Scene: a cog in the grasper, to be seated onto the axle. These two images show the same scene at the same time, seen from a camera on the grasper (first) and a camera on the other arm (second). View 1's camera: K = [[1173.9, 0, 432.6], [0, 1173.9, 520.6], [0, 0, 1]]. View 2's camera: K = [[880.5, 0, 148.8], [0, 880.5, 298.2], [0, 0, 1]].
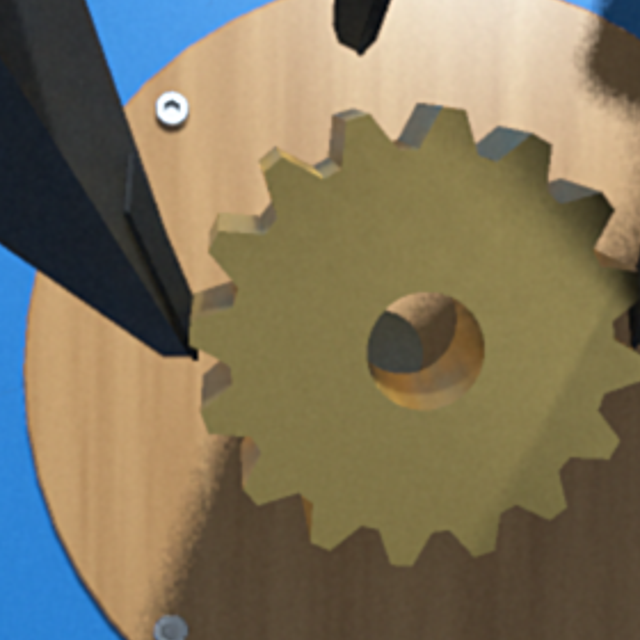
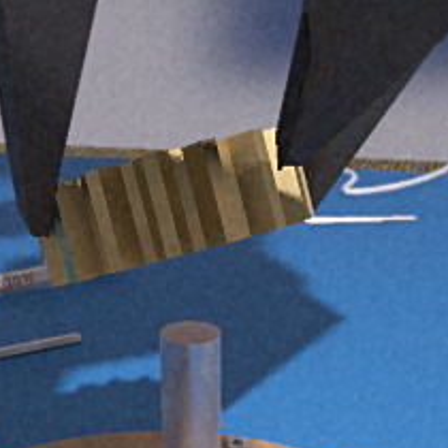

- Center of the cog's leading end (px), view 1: (404, 321)
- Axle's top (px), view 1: (379, 353)
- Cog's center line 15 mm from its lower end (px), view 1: (422, 347)
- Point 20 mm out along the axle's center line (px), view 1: (383, 332)
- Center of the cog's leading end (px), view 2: (181, 252)
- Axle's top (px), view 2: (190, 332)
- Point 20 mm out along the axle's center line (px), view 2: (189, 238)
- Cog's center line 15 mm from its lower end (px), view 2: (161, 178)
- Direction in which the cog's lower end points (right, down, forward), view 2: [0.25, 0.97, 0.06]
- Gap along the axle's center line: 0.0180 m
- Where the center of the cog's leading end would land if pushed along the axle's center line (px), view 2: (182, 337)
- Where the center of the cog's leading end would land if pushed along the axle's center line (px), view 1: (397, 341)
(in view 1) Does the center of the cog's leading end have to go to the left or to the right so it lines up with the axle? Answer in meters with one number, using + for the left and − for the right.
0.0027
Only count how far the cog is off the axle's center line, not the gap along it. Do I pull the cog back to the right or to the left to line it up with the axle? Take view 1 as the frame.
left
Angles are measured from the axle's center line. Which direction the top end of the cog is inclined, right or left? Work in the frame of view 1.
It is inclined to the right.
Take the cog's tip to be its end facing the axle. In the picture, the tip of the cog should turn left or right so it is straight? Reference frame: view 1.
right
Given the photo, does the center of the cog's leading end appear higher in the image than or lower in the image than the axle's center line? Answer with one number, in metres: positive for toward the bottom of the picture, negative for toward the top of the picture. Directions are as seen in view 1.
-0.0017
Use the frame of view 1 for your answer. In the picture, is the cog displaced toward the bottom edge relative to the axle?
No
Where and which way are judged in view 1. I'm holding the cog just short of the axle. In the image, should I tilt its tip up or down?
Down
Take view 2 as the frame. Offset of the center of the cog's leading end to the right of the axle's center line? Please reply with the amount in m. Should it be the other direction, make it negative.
-0.0017
